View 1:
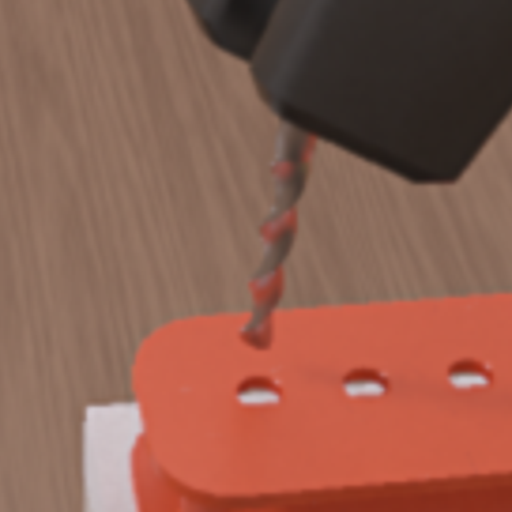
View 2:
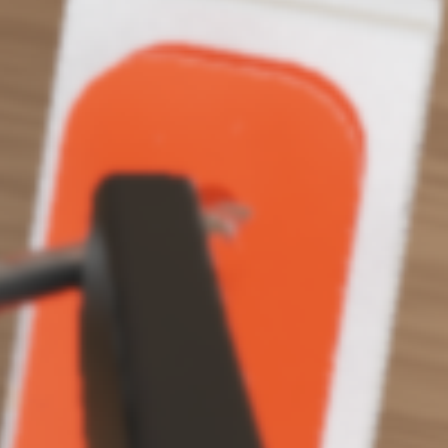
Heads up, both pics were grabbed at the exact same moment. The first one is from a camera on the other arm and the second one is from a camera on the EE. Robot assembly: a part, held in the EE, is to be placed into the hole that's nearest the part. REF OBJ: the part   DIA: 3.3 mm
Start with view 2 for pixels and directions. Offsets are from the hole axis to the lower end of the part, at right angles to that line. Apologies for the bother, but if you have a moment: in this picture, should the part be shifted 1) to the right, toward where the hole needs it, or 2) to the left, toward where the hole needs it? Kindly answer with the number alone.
2
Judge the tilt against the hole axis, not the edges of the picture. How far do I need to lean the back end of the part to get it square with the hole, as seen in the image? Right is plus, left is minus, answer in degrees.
14°
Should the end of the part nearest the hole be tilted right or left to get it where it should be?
left
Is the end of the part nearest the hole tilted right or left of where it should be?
right
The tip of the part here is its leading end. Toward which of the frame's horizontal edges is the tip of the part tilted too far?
Toward the bottom edge
